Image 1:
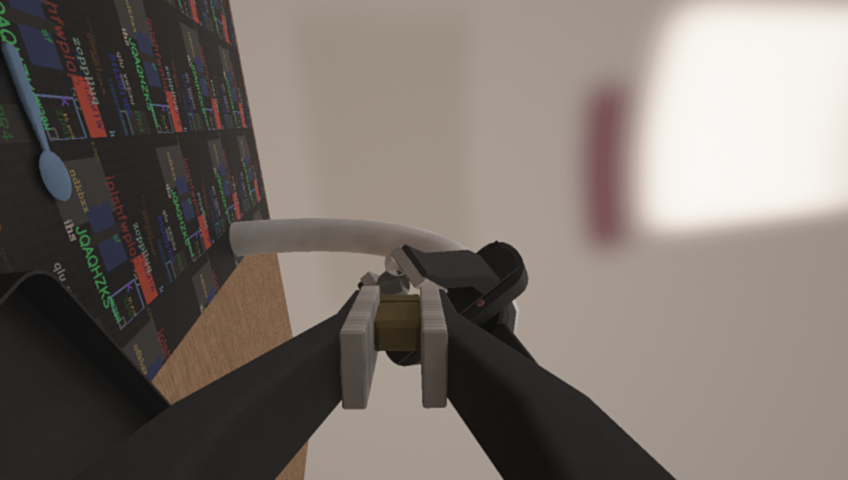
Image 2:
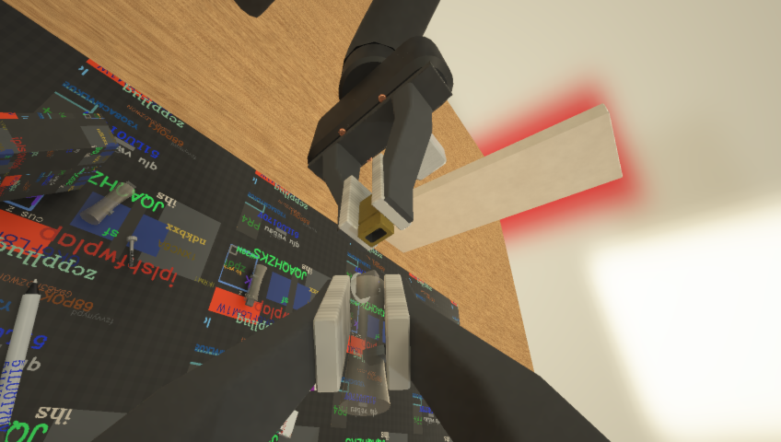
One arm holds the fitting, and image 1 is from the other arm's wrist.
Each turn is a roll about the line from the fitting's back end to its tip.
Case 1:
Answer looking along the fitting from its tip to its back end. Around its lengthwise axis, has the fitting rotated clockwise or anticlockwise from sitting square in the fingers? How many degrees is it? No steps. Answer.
Clockwise, 23°
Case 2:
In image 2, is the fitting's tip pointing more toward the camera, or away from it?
Away
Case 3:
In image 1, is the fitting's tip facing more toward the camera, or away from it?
Toward
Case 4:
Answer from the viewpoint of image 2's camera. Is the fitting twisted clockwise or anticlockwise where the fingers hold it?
Anticlockwise
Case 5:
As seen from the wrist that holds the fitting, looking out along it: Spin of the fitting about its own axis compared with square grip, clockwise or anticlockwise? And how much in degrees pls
Anticlockwise, 23°
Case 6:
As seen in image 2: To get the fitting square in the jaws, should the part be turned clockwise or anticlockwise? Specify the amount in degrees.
Clockwise, 23°
